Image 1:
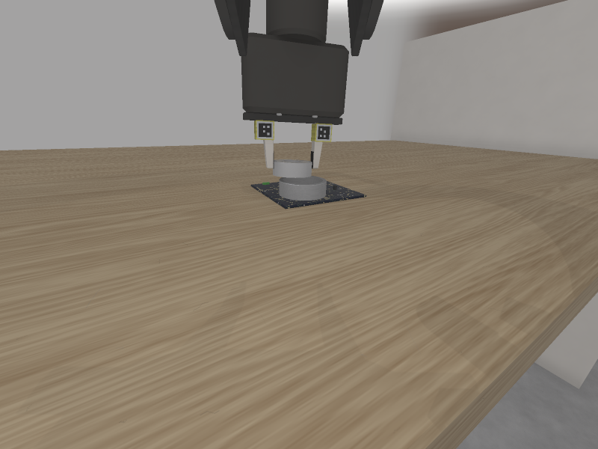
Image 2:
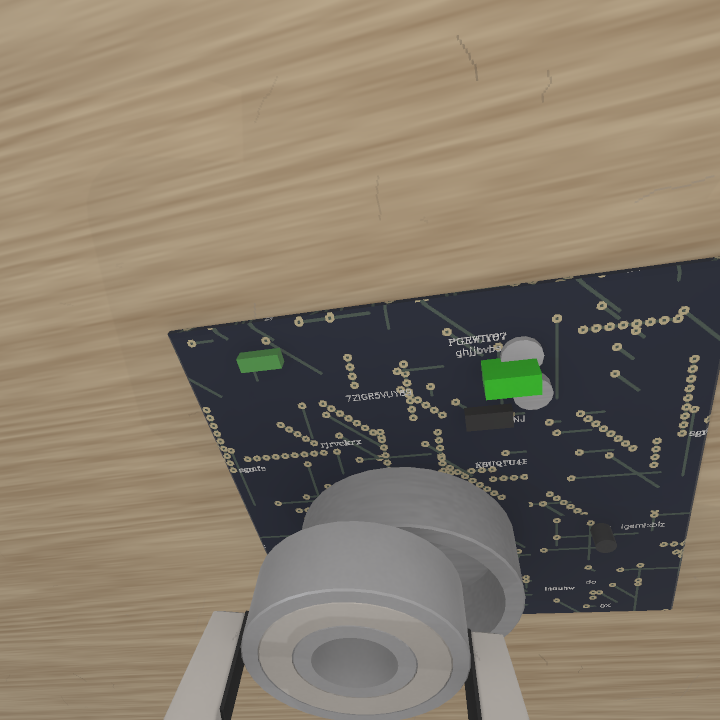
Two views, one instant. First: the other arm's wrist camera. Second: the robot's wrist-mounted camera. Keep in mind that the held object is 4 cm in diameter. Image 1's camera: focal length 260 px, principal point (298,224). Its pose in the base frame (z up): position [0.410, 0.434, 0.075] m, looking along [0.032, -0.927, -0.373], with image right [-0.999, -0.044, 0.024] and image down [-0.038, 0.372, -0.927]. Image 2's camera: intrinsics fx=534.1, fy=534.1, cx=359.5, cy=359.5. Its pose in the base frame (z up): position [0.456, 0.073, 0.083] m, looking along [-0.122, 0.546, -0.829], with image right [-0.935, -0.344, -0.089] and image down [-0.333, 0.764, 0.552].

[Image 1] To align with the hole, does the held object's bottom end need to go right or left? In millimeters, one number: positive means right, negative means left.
11
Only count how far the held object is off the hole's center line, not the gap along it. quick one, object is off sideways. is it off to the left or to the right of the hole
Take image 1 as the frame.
to the left
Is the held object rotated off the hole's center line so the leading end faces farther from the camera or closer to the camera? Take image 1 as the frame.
closer
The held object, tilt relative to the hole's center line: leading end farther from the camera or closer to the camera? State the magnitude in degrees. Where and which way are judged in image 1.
3.4° closer
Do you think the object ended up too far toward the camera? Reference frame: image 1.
No
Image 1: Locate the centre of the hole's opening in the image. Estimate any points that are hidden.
(302,179)
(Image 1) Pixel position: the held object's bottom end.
(292,174)
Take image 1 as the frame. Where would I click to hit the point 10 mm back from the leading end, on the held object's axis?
(292,165)
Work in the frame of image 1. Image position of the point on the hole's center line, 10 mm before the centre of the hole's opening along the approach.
(303,169)
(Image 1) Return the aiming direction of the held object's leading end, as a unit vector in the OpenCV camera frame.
[-0.04, 0.95, 0.32]
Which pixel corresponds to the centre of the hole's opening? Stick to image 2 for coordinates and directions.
(405,602)
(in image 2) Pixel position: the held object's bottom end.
(359,593)
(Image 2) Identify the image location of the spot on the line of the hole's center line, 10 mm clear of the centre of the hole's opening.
(404,650)
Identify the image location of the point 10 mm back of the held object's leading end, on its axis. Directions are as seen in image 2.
(355,642)
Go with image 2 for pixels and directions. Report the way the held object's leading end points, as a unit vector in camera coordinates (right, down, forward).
[0.06, -0.51, 0.86]
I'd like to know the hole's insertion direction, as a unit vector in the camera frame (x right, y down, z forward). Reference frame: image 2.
[0.09, -0.55, 0.83]
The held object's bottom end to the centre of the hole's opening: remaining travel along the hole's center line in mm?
4 mm
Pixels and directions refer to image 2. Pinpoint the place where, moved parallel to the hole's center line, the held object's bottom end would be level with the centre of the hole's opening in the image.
(360,576)
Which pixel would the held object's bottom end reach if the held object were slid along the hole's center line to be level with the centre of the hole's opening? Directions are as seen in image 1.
(292,178)
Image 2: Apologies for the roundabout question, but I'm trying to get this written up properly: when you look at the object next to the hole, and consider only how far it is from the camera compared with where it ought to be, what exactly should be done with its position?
Move it farther from the camera
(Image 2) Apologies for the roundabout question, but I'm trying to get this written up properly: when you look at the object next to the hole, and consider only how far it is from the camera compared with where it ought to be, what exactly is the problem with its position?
It's too close to the camera
